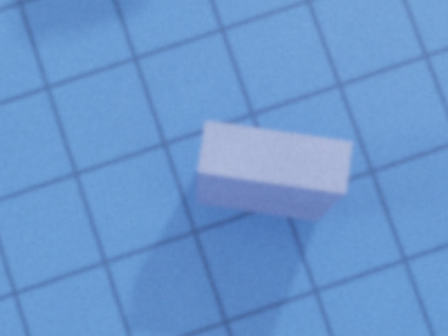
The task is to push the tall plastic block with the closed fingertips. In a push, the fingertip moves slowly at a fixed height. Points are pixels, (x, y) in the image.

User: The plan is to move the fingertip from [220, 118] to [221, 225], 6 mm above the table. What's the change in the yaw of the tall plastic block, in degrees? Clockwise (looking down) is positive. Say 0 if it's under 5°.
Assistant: -61

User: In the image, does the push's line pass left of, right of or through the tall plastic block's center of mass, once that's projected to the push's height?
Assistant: Left of it
